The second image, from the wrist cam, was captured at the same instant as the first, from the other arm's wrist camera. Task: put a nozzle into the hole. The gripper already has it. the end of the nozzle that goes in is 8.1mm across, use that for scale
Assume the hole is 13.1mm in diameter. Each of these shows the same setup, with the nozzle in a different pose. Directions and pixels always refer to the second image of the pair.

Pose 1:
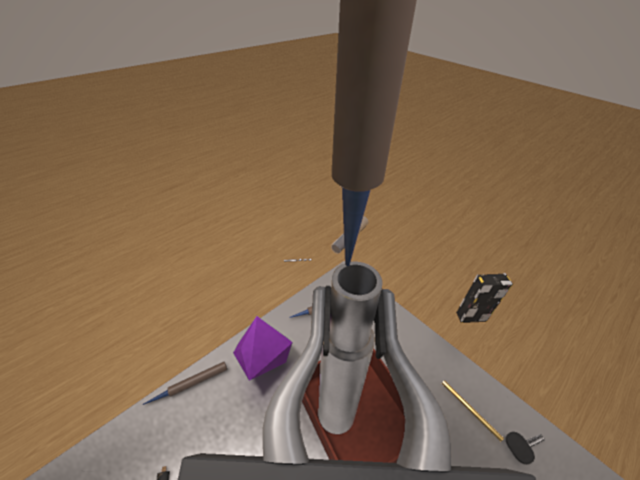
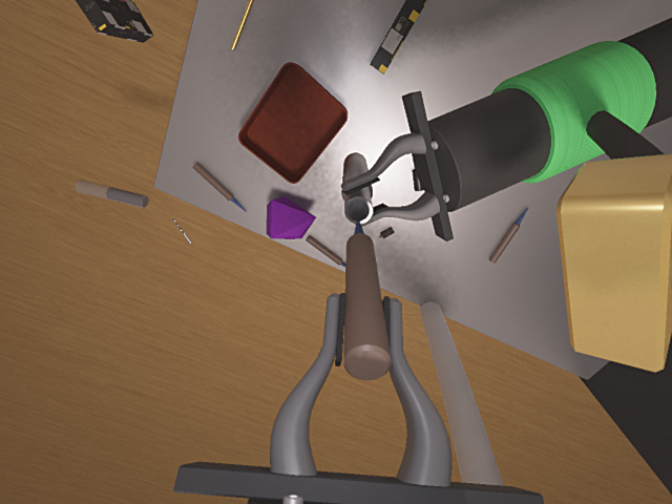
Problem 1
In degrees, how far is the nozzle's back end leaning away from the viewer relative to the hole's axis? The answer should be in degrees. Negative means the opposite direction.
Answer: 0

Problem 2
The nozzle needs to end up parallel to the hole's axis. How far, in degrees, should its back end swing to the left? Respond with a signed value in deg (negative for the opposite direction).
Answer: 0

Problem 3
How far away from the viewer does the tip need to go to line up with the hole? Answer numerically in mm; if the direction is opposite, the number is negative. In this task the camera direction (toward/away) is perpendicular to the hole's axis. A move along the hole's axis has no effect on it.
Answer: -4
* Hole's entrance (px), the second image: x=358, y=211
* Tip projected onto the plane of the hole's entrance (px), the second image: x=358, y=217
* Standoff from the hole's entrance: 5 mm

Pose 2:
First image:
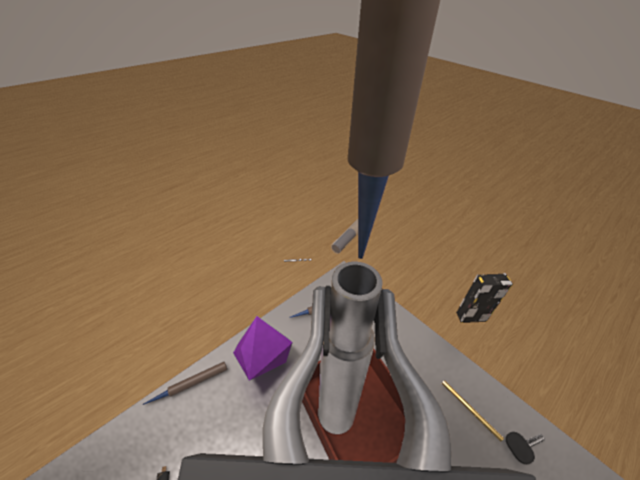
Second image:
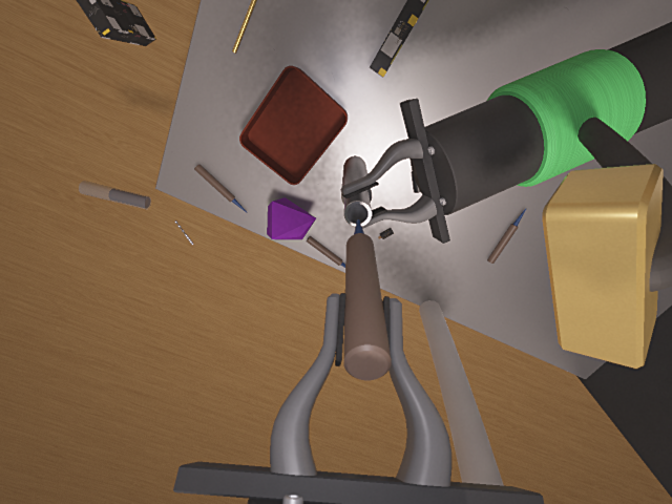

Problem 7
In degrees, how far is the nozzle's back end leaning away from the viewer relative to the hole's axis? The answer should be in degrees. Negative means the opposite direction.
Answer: 0

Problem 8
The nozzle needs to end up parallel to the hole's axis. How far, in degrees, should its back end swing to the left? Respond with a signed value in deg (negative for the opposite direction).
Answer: 0

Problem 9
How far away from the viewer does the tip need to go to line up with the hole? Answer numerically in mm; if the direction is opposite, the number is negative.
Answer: 0
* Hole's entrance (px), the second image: x=357, y=214
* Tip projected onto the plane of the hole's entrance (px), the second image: x=357, y=214
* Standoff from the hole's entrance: 11 mm

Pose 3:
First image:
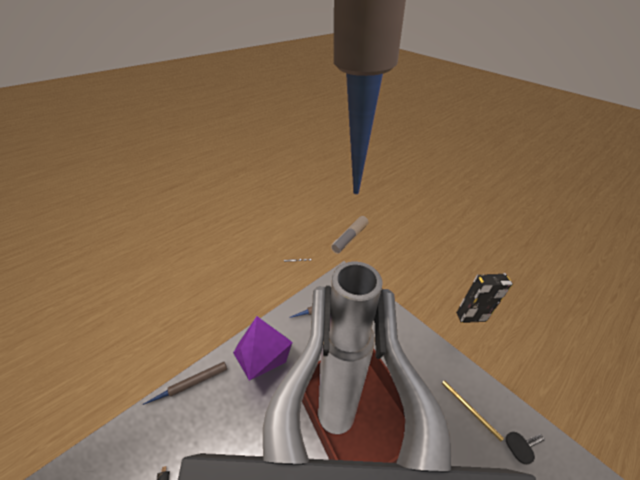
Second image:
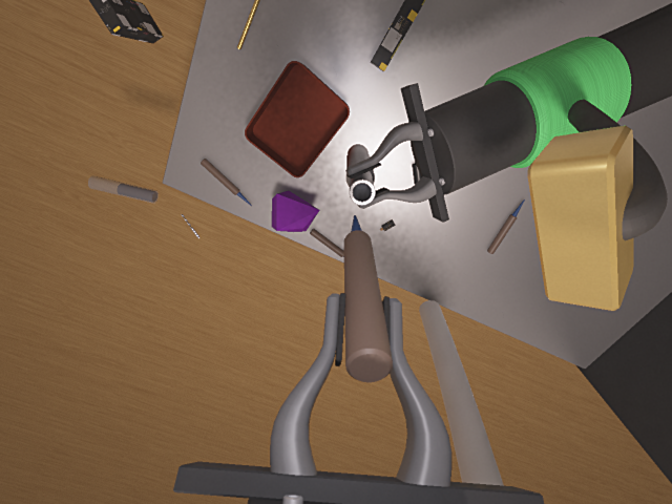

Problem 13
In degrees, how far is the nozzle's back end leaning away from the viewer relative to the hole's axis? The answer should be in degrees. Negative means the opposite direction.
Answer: 2

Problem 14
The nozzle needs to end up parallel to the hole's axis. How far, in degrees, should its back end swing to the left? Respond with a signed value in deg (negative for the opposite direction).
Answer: 1

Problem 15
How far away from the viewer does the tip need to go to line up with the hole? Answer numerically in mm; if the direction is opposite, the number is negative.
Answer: -4
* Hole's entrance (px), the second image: x=362, y=192
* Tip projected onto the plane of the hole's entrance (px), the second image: x=354, y=199
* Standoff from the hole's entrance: 30 mm

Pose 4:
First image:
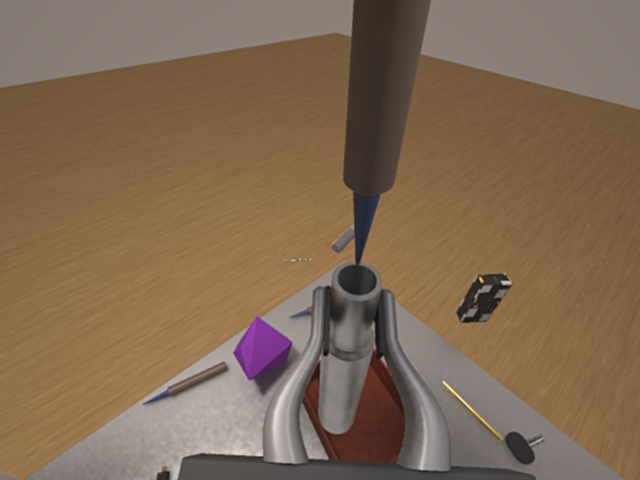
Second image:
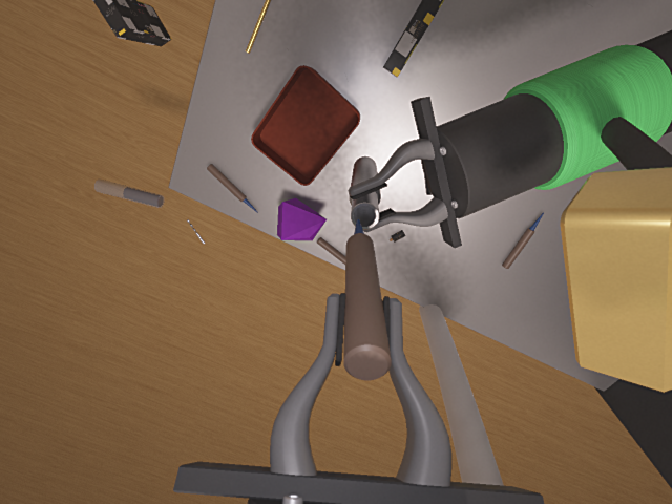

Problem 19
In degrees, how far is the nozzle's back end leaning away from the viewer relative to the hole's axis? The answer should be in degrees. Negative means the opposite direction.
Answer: 0

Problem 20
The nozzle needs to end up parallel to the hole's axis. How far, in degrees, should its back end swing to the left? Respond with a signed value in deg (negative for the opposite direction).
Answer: 2

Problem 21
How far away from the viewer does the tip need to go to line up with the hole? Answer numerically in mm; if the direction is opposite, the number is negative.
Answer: -1
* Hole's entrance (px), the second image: x=364, y=216
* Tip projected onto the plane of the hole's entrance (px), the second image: x=358, y=218
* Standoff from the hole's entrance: 4 mm

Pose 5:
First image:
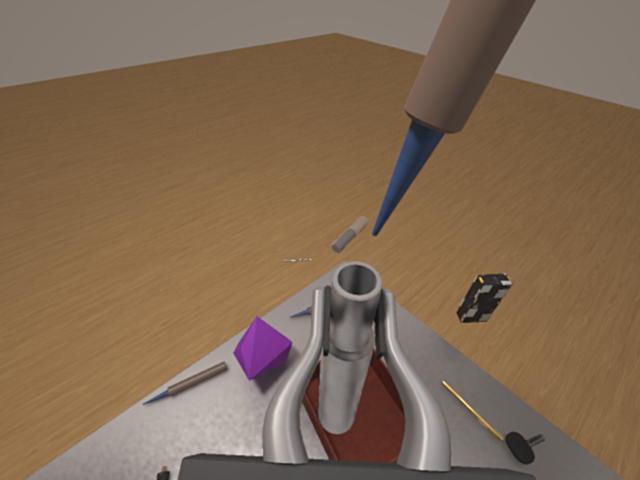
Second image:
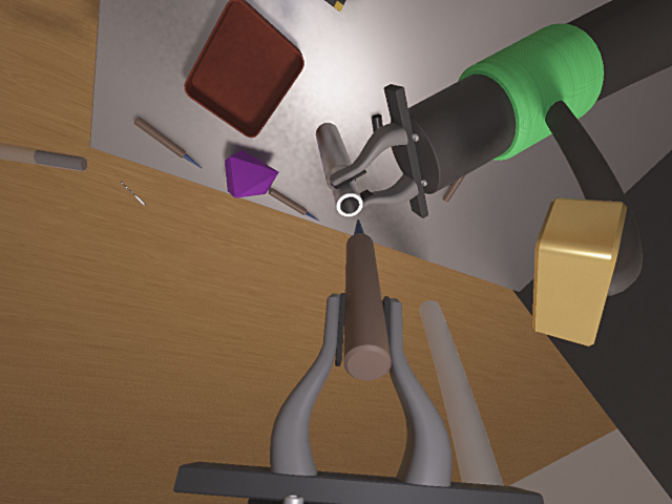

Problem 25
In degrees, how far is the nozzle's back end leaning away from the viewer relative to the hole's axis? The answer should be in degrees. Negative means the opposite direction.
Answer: -15

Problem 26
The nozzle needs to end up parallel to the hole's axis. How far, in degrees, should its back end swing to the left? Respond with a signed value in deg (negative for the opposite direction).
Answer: -5

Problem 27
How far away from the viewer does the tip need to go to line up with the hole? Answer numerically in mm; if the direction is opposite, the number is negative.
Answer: 3
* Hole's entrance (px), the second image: x=349, y=205
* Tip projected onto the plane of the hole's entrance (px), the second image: x=351, y=201
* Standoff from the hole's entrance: 22 mm
